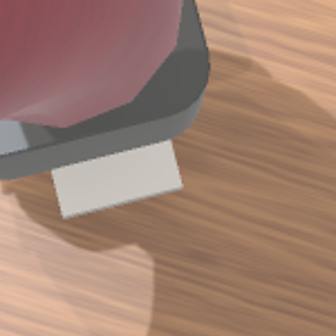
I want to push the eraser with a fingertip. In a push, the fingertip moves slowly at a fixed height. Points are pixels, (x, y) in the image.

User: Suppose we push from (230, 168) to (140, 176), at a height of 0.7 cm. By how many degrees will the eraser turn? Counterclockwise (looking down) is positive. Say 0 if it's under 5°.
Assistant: 0
